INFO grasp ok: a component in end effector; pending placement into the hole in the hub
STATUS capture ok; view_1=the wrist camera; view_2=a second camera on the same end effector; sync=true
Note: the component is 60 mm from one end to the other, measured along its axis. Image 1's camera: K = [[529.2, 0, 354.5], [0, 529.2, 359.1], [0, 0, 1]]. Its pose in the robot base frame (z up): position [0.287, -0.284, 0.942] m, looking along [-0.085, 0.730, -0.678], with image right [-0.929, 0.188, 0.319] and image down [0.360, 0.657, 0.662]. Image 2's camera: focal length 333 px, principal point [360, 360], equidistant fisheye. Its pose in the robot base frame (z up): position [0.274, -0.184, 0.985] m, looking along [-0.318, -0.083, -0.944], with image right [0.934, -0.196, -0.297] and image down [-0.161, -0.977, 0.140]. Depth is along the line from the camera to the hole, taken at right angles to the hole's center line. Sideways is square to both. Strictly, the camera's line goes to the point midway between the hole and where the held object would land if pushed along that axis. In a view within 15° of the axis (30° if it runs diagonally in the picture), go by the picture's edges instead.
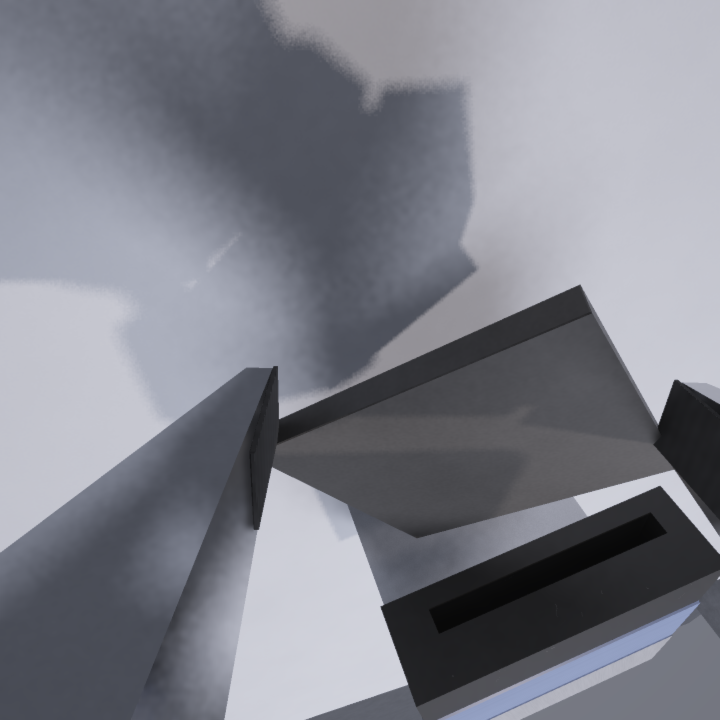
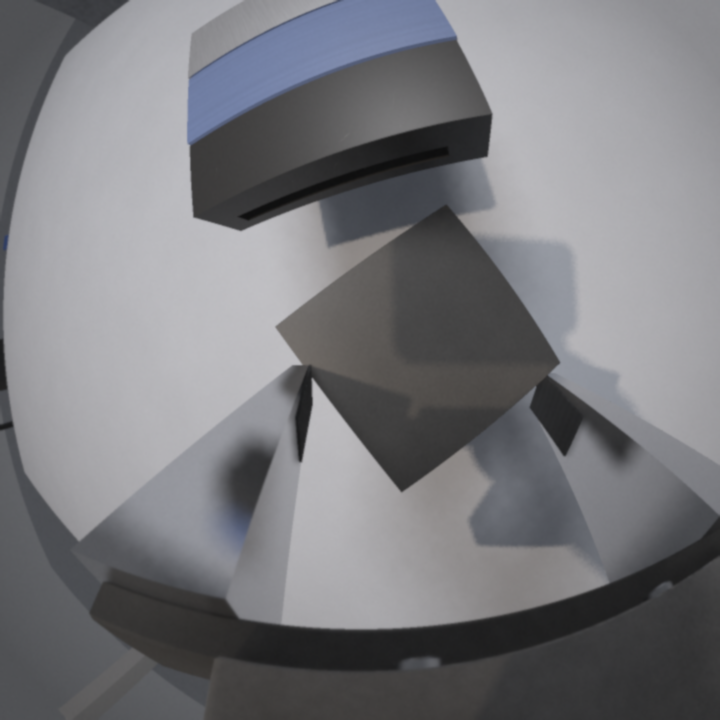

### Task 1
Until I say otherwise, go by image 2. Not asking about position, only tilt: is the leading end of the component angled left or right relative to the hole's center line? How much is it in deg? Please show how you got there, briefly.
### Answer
Leading end at [363, 262]
50 mm back along its center line: [466, 400]
If it were straight, that would be at [396, 429]
The difference has a component of 73.3 px right
At about 3.36 px/mm, that's 73.3 / 3.36 = 21.8 mm
Its rear end leans asin(21.8 / 50) = 26° that way, so its leading end points left
Final answer: Left, 26°
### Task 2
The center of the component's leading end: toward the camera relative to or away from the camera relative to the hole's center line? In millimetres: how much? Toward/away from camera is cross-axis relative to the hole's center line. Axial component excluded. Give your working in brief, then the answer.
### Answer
Image 2: leading end at [363, 262], hole at [335, 182]
Image 1: leading end at [530, 496], hole at [548, 570]
Let g be the gap along the axis, d the offset away from image 2's camera, and s the offset to the right in image 2
s ≈ 3.0 mm
In image 2 it looks 24.4 mm out along the axis: 0.9 g + 0.44 d - 0.01 s = 24.4
In image 1 it looks 14.6 mm out along the axis: 0.36 g + 0.82 d - 0.44 s = 14.6
Solving: g = 22.5 mm, d = 9.5 mm
Final answer: Away, 9.5 mm
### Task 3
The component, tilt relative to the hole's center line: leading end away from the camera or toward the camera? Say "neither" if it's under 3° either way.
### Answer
Away
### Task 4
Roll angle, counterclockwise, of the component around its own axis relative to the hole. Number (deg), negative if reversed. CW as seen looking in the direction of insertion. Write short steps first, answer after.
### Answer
Across its leading end, its midline runs from [277, 327] to [444, 207]
Matched to the hole, that would run from [289, 327] to [447, 195]
So it's rolled about 19° clockwise
Final answer: -19
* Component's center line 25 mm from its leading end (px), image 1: [484, 459]
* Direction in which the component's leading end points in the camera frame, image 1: [0.59, 0.47, 0.65]
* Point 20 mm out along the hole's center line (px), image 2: [349, 248]
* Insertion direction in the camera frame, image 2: [-0.20, -0.98, -0.08]
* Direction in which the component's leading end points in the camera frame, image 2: [-0.60, -0.80, 0.01]
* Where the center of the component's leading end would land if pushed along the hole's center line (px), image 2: [348, 193]
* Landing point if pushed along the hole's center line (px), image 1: [526, 536]
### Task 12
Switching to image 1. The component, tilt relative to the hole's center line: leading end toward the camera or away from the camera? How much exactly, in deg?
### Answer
Away, 15°
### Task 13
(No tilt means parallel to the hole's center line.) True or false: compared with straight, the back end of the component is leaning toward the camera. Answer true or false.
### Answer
true
